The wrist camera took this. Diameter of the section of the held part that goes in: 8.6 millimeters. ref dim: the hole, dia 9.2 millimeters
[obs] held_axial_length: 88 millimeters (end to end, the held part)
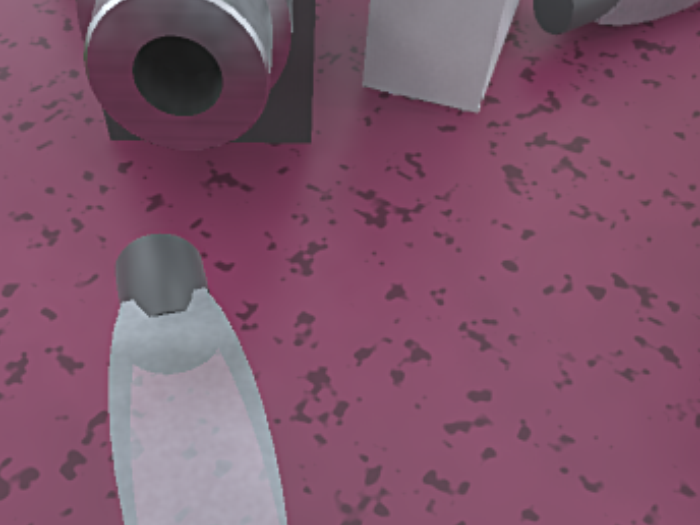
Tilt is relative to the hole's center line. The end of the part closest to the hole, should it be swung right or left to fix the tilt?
It should be swung right.

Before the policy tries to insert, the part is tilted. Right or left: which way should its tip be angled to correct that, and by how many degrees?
Right, 13 degrees

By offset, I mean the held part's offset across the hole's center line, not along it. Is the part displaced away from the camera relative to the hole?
Yes

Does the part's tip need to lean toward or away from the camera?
It needs to lean toward the camera.
